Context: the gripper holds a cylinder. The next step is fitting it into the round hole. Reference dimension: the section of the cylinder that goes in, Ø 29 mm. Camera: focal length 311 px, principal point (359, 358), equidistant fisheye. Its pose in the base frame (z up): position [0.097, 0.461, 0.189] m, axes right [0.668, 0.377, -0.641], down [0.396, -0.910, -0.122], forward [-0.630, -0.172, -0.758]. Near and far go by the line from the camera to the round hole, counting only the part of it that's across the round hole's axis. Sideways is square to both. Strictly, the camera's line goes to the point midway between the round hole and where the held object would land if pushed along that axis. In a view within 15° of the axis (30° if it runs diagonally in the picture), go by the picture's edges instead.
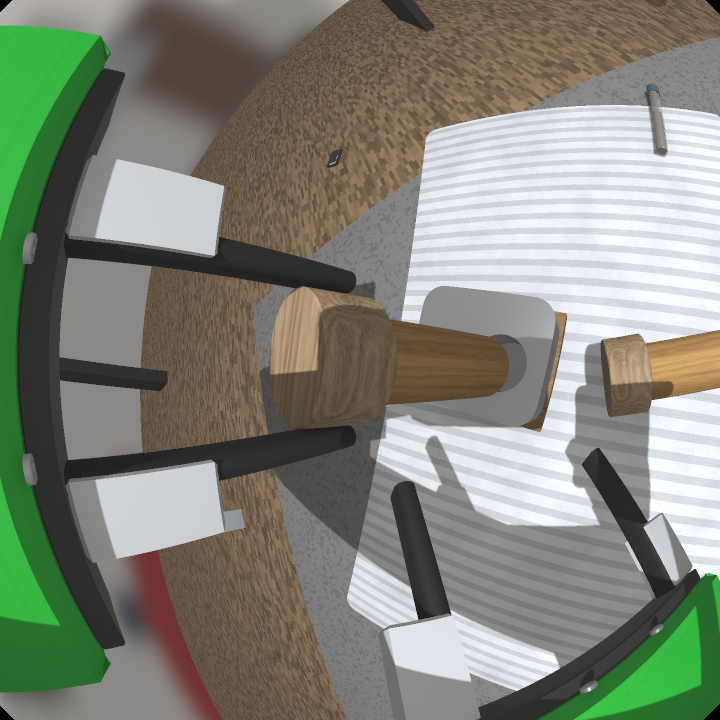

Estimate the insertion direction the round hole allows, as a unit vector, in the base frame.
[0.00, 0.00, -1.00]
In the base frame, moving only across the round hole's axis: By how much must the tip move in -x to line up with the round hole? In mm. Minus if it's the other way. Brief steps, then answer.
Move down in the image ≈ -4.7 mm, along [0.06, -1.00, 0.00]
Move away from the camera ≈ -3.7 mm, along [-1.00, -0.06, 0.00]
x: -4.7 × 0.06 + -3.7 × -1.0 = 3.4 mm
So: -3.4
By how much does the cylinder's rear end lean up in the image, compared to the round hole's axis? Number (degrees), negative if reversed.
-9
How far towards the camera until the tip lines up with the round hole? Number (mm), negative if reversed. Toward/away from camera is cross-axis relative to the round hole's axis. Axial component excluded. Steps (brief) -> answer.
Tip at (482, 366), round hole at (499, 362)
Gap along the axis ≈ 12.4 mm
Pushed straight in, it lands at (489, 368)
Its miss has a component of 6.8 px away from the camera
Scale that way ≈ 1.84 px/mm
Offset = 6.8 / 1.84 = 3.7 mm
So: 3.7
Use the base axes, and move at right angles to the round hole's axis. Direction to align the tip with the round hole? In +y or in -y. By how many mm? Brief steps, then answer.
Move down in the image ≈ -4.7 mm, along [0.06, -1.00, 0.00]
Move away from the camera ≈ -3.7 mm, along [-1.00, -0.06, 0.00]
y: -4.7 × -1.0 + -3.7 × -0.06 = 4.9 mm
So: +y, 4.9 mm
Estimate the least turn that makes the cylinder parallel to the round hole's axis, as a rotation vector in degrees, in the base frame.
[-10, 12, 0]
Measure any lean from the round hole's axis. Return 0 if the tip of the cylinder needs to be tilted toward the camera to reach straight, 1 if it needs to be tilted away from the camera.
1
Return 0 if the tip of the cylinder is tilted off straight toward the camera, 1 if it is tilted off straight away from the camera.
0
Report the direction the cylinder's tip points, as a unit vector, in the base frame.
[0.21, 0.17, -0.96]
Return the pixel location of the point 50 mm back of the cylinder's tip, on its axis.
(407, 362)
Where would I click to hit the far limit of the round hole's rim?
(474, 353)
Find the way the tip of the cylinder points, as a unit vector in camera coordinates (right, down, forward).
[0.82, 0.04, 0.57]
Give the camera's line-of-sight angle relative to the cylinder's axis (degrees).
32°
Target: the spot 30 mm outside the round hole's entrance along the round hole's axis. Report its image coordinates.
(482, 354)
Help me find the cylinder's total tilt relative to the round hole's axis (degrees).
16°
